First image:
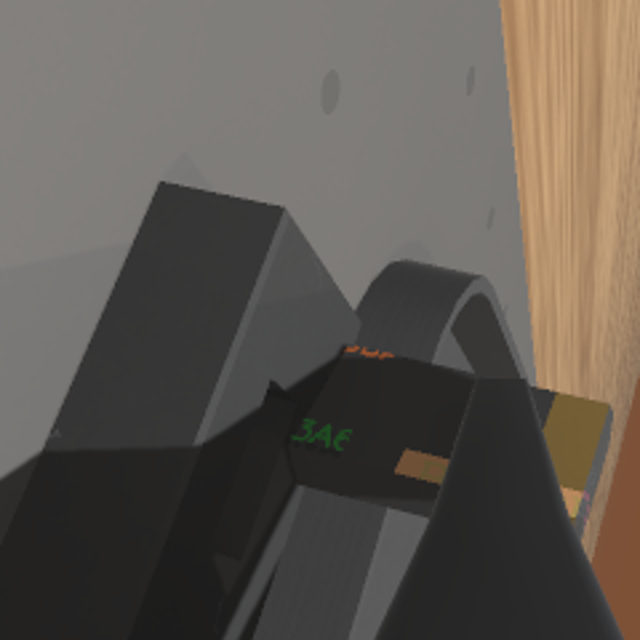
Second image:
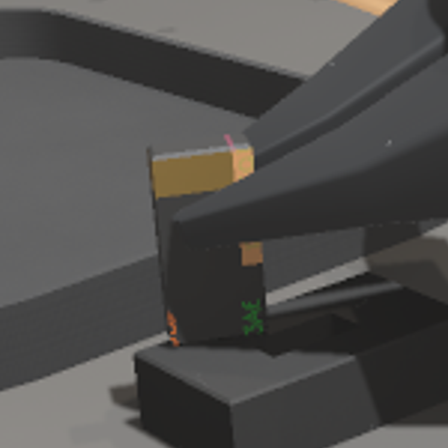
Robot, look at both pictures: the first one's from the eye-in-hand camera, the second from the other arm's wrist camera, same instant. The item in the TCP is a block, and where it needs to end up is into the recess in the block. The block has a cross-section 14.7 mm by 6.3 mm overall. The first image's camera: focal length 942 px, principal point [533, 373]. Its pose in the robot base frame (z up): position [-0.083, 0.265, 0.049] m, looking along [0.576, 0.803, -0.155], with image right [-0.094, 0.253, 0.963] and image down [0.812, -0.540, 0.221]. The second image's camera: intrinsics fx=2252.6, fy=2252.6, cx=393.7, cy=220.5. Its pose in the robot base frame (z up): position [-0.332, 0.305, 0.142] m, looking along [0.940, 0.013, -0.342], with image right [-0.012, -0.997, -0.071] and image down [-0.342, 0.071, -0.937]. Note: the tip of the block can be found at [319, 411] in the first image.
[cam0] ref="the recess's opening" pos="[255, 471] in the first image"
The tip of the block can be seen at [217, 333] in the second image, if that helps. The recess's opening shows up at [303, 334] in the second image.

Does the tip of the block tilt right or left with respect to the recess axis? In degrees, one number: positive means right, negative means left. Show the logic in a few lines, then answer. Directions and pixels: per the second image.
Tip at [217, 333]
20 mm back along its center line: [205, 208]
If it were straight, that would be at [204, 208]
The difference has a component of 0.9 px right
At about 6.84 px/mm, that's 0.9 / 6.84 = 0.1 mm
Its back end leans asin(0.1 / 20) = 0° that way
So: 0

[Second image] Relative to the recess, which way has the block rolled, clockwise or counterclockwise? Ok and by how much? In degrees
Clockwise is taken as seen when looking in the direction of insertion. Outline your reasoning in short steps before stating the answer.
Across its tip, its midline runs from [173, 340] to [262, 327]
Matched to the recess, that would run from [179, 346] to [254, 320]
So it's rolled about 25° clockwise
So: clockwise, 25°

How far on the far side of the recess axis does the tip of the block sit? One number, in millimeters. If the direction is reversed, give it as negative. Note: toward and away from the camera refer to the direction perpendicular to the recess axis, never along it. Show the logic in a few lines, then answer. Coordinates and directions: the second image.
The second image: tip at [217, 333], recess at [303, 334]
The first image: tip at [319, 411], recess at [255, 471]
Let g be the gap along the axis, d the offset away from the second image's camera, and s the offset to the right in the second image
s ≈ -12.6 mm
In the second image it looks 1.4 mm out along the axis: 0.92 g + 0.39 d + 0.01 s = 1.4
In the first image it looks -7.6 mm across the axis (down is positive): 0.64 d + 0.77 s = -7.6
Solving: g = 0.3 mm, d = 3.3 mm
So: +3.3
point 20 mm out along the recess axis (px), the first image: [461, 524]
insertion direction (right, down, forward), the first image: [-0.96, -0.22, 0.15]
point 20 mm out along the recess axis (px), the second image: [291, 208]
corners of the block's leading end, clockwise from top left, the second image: [170, 333], [259, 320], [264, 333], [175, 346]
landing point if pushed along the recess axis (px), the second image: [217, 334]
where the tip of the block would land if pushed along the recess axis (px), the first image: [317, 411]

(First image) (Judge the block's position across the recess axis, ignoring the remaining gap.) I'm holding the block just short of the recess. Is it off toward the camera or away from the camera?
It's off away from the camera.
